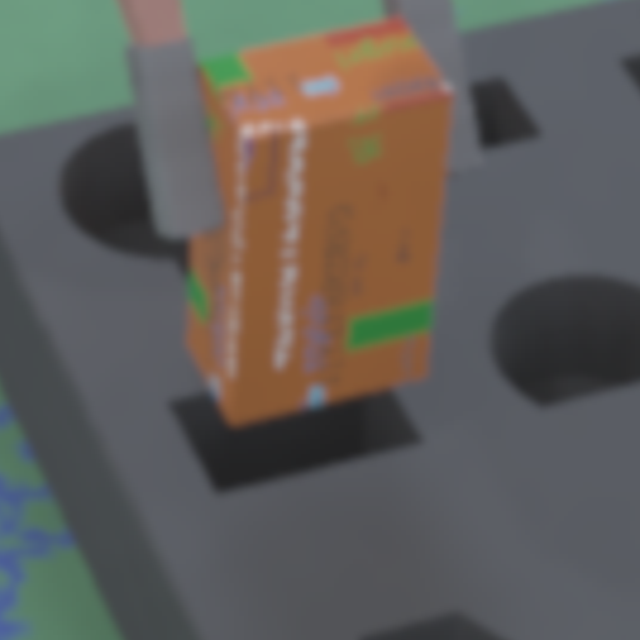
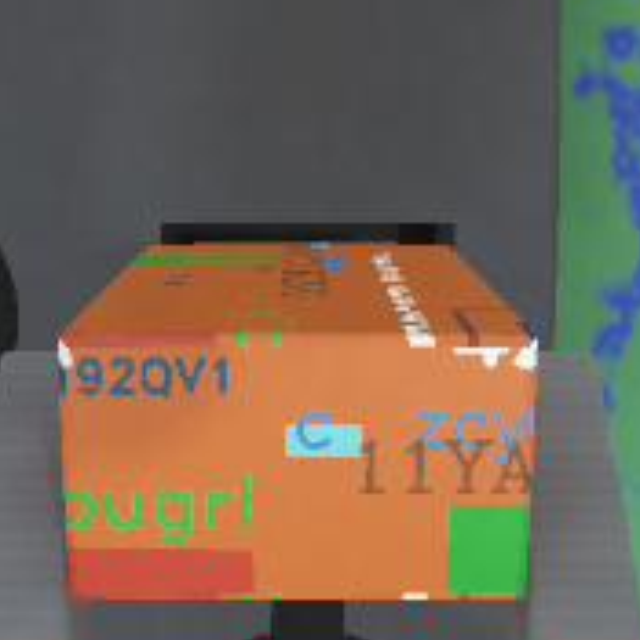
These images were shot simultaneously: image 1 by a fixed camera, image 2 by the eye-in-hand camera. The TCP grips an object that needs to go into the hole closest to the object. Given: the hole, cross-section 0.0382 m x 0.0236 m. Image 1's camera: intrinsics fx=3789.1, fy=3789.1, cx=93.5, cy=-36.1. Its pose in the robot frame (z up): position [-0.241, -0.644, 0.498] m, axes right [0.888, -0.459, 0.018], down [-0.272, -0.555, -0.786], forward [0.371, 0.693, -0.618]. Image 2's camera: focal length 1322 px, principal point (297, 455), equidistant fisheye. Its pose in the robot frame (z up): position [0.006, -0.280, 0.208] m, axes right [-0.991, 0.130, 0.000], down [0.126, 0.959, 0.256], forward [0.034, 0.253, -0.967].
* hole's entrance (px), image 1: (294, 422)
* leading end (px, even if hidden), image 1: (305, 363)
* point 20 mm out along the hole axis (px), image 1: (300, 337)
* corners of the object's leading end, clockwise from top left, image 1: (192, 349), (375, 305), (420, 378), (233, 424)
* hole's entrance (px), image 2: (307, 312)
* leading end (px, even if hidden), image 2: (298, 328)
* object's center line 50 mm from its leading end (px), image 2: (297, 429)
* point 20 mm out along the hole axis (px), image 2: (308, 338)
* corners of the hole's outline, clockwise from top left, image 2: (160, 223), (454, 223), (450, 401), (163, 401)
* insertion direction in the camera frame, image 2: [0.00, -0.26, 0.97]
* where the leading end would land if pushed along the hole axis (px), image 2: (298, 311)
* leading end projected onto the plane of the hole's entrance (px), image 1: (301, 421)

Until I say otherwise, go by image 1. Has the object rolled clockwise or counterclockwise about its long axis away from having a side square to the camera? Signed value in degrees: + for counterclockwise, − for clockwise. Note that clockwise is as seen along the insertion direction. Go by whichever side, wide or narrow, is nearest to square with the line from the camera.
+25

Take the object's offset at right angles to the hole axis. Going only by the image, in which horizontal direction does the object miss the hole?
Rightward

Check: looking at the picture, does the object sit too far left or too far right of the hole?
Too far right

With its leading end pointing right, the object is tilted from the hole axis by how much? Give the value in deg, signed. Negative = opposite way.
0

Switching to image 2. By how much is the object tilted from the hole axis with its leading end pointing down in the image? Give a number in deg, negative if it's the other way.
0

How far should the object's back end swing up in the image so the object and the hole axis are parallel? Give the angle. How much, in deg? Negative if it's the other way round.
0

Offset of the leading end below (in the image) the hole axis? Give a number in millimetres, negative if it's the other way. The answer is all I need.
-0.2
